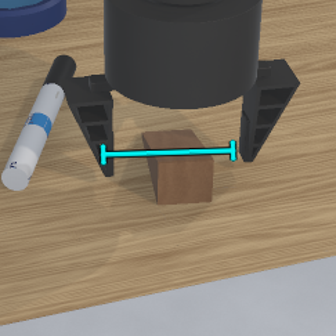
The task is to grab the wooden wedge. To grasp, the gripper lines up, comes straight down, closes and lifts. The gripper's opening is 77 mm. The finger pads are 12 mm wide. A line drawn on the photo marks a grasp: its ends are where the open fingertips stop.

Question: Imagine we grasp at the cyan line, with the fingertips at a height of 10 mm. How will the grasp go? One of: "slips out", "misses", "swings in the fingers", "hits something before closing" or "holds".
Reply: holds
